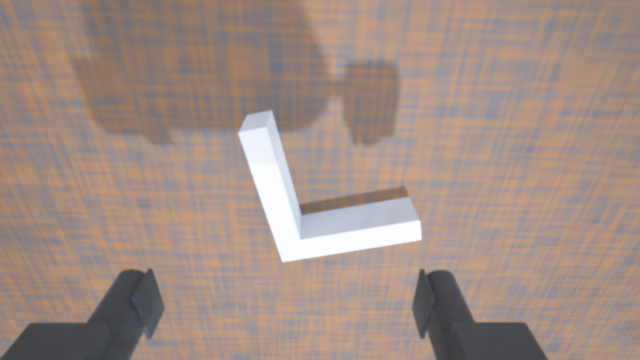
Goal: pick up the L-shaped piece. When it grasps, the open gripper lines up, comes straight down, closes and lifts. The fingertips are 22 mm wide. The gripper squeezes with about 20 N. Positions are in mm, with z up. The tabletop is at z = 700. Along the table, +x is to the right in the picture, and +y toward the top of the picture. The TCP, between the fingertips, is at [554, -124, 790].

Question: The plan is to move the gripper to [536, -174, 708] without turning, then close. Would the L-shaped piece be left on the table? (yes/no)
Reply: yes

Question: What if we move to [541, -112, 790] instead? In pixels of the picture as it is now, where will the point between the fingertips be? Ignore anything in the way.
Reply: [252, 266]

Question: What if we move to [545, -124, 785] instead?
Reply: [266, 280]

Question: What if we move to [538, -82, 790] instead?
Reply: [234, 199]
